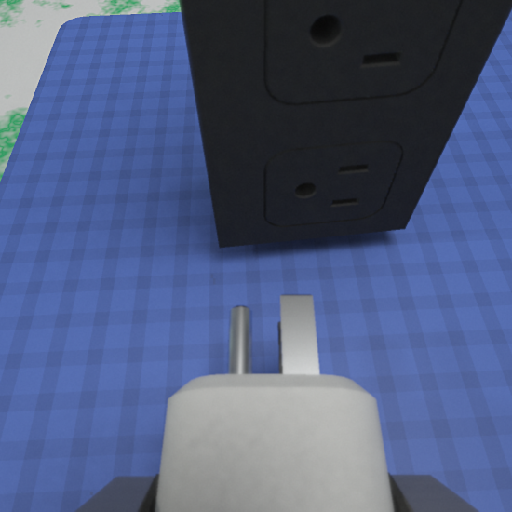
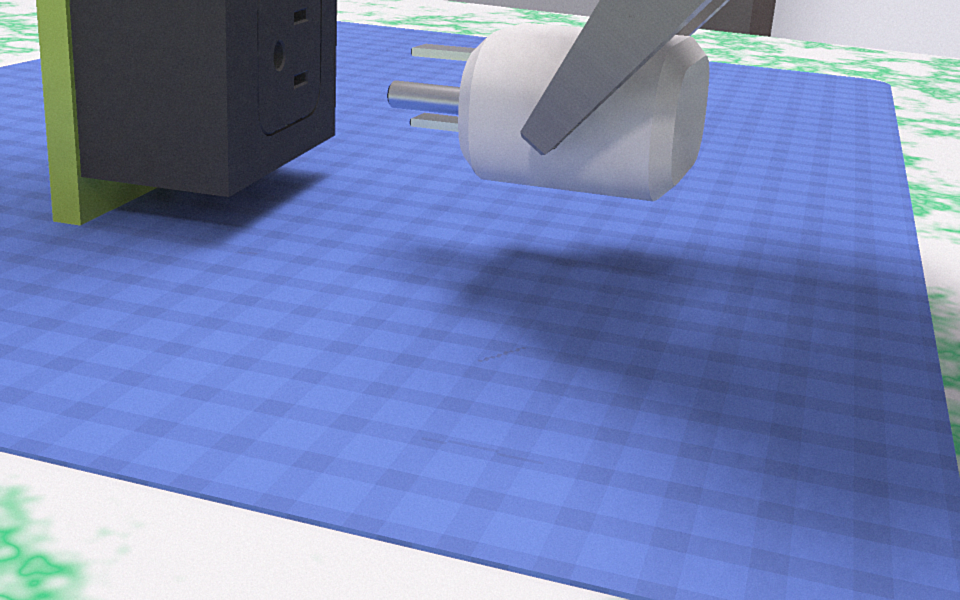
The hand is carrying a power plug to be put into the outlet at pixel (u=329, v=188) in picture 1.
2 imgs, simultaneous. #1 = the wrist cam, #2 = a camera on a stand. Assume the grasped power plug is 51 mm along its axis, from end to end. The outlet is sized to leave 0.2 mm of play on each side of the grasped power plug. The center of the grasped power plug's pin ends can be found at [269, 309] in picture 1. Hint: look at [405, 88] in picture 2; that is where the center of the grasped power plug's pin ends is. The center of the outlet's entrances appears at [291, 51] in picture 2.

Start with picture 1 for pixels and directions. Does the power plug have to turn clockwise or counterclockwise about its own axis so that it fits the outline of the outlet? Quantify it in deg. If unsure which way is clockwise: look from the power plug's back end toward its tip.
1 deg counterclockwise
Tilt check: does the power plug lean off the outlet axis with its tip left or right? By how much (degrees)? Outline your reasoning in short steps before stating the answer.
Tip at [269, 309]
30 mm back along its center line: [272, 475]
If it were straight, that would be at [292, 475]
The difference has a component of 18.3 px left
At about 5.93 px/mm, that's 18.3 / 5.93 = 3.1 mm
Its back end leans asin(3.1 / 30) = 6° that way, so its tip points right
Final answer: 6 deg right
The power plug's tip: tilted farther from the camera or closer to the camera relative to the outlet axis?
Farther
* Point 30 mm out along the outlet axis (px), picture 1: [359, 299]
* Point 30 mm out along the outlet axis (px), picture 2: [436, 66]
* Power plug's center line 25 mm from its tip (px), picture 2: [538, 102]
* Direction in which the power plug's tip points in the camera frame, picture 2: [-0.94, -0.15, 0.31]
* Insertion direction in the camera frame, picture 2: [-0.97, -0.14, 0.20]
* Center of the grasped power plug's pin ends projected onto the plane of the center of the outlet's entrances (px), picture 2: [251, 71]
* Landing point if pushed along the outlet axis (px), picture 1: [253, 198]
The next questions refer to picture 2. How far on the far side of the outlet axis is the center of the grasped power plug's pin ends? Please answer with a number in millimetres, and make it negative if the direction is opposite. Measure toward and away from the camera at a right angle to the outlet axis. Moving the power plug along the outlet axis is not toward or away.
-18.2
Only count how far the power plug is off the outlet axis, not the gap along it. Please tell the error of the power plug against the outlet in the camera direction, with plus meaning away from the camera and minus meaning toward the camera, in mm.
-18.2 mm
